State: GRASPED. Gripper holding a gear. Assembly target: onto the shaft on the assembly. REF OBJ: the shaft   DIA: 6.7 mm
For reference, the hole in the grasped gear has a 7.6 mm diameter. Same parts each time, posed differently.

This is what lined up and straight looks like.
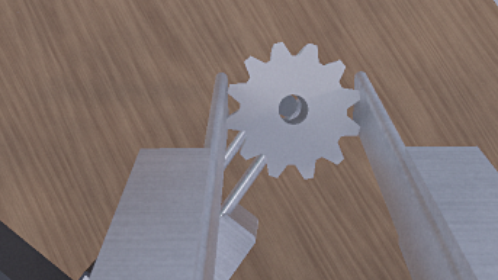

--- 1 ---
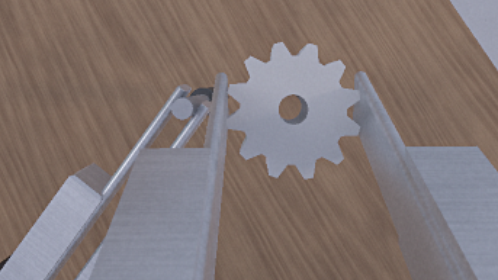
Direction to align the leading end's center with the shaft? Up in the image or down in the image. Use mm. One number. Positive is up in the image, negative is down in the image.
-1.2

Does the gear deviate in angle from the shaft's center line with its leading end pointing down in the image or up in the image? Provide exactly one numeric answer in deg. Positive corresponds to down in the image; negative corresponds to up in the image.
0

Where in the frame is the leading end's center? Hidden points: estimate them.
(288, 106)

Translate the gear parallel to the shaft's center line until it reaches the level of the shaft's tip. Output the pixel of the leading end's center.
(285, 104)

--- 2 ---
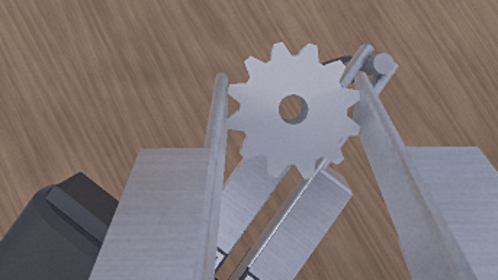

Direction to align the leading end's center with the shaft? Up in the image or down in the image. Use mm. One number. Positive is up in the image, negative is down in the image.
13.1

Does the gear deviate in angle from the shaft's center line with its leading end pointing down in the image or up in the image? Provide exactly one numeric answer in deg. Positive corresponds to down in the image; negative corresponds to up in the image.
0

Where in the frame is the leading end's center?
(288, 106)

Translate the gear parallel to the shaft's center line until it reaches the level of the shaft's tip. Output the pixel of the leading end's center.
(285, 104)

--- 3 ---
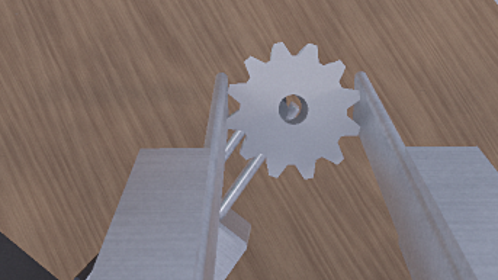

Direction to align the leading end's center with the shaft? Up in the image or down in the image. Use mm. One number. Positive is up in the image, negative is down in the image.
-1.5

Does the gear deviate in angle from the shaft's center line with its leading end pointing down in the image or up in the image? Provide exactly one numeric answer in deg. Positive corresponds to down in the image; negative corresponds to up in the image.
0

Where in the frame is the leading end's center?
(288, 106)

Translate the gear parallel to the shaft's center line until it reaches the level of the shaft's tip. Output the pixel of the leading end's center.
(287, 105)

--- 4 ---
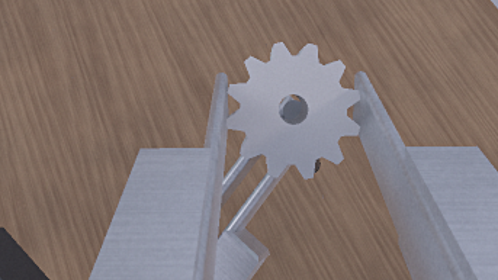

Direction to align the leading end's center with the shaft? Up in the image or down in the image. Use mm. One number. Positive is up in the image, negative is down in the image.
-0.2

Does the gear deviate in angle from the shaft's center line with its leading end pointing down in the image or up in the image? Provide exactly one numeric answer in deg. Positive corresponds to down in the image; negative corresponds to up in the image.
-13

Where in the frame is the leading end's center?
(288, 106)

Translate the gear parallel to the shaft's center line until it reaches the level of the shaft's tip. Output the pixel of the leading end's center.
(289, 110)

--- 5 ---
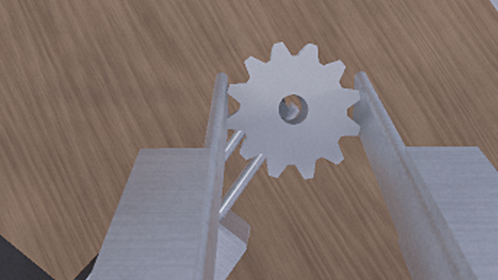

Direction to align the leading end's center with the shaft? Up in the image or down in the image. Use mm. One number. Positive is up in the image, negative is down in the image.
-1.8

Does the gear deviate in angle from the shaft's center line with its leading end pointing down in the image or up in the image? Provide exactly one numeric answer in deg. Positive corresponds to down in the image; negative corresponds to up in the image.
0

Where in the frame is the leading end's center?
(288, 106)

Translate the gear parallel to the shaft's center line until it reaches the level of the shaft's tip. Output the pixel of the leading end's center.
(286, 105)

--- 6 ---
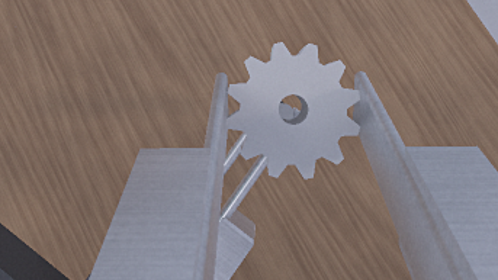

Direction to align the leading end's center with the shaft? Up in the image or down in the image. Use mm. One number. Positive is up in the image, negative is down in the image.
-2.5

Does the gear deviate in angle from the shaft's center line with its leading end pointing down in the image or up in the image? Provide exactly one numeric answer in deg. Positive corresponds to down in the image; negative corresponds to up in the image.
-2

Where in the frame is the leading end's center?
(288, 106)

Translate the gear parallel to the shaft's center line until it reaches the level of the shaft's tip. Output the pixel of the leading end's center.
(283, 105)

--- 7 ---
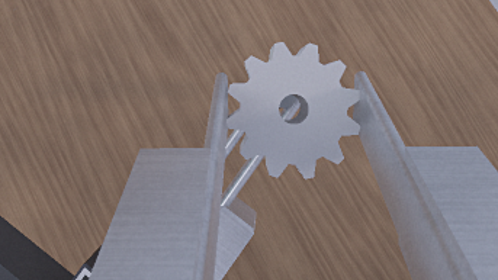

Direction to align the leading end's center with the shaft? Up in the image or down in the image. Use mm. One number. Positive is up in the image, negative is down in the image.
2.4

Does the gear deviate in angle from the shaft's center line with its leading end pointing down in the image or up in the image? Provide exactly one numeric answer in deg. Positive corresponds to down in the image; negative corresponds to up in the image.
0

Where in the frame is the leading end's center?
(287, 106)

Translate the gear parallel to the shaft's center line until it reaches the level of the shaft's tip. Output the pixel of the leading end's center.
(284, 105)
